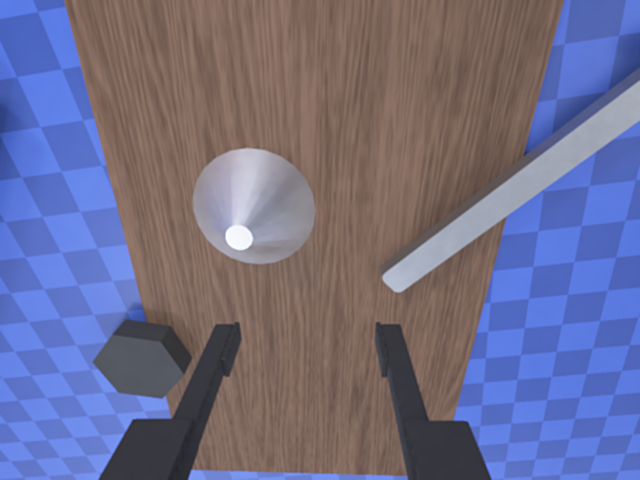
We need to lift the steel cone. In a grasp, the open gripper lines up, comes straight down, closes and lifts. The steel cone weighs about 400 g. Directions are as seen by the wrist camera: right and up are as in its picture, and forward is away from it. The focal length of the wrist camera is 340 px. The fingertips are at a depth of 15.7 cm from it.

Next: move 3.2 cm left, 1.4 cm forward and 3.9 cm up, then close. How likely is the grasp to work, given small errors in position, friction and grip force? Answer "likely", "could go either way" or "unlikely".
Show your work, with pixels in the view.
Open fingertips: (184, 245) and (307, 244)
Their height above the table: 2.4 cm
Way in: clear.
The fingers overlap it by 1.2 cm from their tips.
They meet a corner or a slope.
That's too steep for friction to hold.
Answer: unlikely

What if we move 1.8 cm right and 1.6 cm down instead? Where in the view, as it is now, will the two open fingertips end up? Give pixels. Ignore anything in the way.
(279, 365) and (413, 365)

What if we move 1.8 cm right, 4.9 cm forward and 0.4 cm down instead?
(289, 314) and (391, 314)
